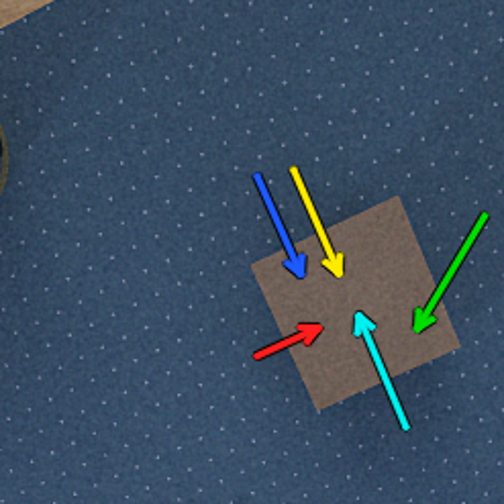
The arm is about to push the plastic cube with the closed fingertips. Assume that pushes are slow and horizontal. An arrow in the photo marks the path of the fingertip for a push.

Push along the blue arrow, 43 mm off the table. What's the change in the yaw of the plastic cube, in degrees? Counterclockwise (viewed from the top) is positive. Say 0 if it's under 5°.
25
